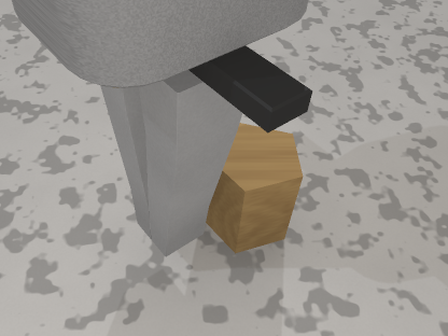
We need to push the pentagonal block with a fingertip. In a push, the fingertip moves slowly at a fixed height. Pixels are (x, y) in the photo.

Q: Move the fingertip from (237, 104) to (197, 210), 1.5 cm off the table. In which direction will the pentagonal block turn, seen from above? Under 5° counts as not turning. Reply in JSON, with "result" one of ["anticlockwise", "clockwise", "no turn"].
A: {"result": "anticlockwise"}

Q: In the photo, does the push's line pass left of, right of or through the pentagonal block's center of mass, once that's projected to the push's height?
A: Left of it

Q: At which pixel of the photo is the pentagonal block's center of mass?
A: (250, 188)

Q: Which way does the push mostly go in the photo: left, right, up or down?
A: down
